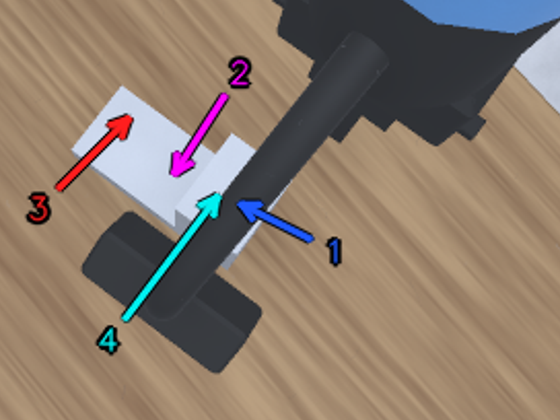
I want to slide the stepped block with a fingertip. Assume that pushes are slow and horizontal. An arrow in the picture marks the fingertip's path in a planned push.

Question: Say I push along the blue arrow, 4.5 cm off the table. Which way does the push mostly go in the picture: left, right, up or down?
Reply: left

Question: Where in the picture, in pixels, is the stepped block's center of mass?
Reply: [204, 192]

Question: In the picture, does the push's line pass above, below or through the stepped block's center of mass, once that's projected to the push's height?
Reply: Through it

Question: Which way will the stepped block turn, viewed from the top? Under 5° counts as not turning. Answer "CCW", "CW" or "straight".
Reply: straight
